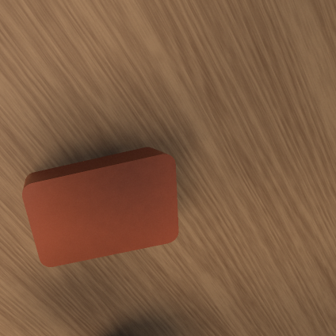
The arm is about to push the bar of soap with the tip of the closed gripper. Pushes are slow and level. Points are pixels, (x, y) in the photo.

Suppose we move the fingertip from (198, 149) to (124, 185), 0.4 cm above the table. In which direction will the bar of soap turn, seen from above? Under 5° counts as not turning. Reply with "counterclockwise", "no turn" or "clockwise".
no turn
